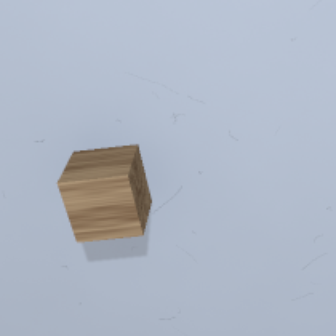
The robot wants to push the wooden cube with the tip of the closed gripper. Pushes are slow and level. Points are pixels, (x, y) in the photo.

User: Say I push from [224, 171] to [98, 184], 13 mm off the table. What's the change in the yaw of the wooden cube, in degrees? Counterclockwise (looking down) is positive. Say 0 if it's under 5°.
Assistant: 56
